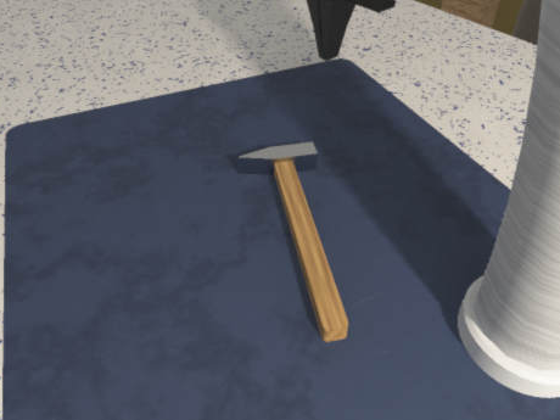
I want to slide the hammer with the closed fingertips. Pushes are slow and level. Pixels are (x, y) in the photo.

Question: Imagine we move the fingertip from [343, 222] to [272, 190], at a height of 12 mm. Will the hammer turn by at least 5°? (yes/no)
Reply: yes

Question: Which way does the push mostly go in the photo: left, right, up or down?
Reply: left
